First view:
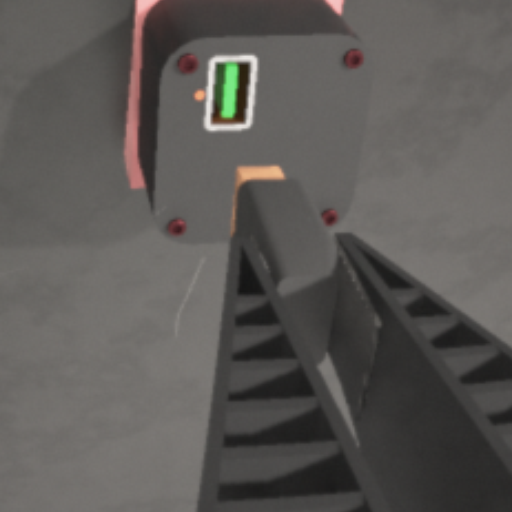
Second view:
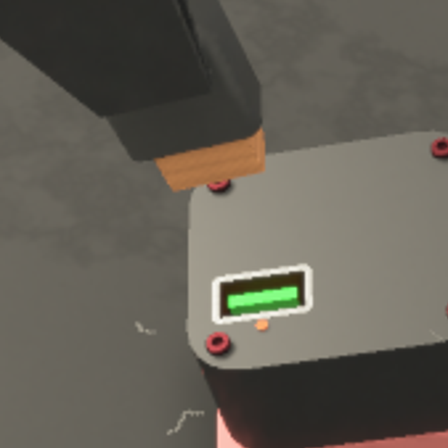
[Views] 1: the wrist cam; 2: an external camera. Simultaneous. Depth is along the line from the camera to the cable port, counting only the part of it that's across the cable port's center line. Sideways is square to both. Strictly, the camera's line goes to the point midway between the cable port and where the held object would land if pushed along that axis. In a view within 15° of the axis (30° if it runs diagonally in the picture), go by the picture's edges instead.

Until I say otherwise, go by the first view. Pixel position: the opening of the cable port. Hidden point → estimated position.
(230, 93)

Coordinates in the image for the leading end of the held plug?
(254, 203)

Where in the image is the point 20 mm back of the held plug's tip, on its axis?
(278, 263)

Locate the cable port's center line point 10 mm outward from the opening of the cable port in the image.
(242, 116)

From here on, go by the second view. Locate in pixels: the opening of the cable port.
(261, 294)

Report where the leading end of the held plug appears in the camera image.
(219, 163)

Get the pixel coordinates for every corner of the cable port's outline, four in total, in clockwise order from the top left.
(218, 282), (304, 269), (305, 306), (218, 318)

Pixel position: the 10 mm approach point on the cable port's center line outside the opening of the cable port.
(249, 258)

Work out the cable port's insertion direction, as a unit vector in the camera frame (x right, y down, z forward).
[0.19, 0.58, 0.80]

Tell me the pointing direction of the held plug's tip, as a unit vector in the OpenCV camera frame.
[0.29, 0.51, 0.81]

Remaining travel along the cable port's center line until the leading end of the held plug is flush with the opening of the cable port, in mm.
39 mm

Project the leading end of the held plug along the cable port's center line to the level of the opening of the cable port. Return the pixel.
(272, 313)

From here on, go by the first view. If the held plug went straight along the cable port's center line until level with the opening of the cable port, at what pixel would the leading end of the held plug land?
(209, 101)

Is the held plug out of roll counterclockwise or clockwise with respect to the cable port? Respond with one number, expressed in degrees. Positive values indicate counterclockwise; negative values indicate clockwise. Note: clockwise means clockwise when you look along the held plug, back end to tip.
-1

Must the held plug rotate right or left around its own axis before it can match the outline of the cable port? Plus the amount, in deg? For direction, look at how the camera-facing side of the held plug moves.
1° left

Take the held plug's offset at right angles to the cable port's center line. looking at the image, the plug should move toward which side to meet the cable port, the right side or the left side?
the right side

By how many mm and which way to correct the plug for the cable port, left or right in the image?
5 mm right

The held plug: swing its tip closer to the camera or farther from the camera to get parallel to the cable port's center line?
Closer

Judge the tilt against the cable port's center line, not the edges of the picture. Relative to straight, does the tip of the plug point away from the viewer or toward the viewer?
away

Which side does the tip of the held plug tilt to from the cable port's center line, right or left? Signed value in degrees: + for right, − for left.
0
